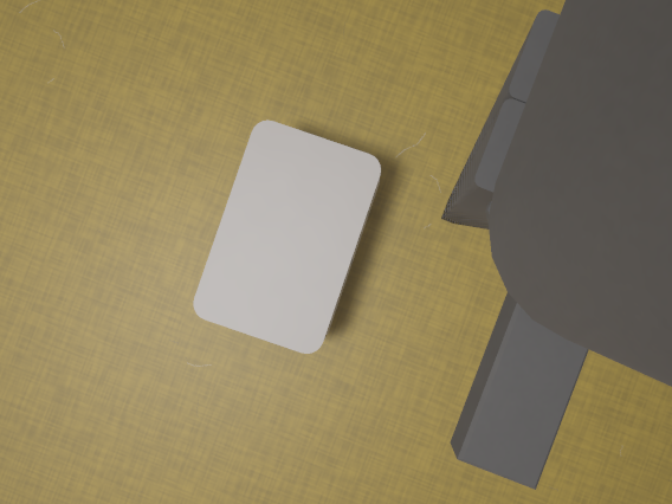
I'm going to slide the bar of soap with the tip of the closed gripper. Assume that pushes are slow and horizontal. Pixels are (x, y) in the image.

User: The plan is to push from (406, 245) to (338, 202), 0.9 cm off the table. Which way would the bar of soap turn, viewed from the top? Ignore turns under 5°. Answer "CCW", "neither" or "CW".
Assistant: CCW
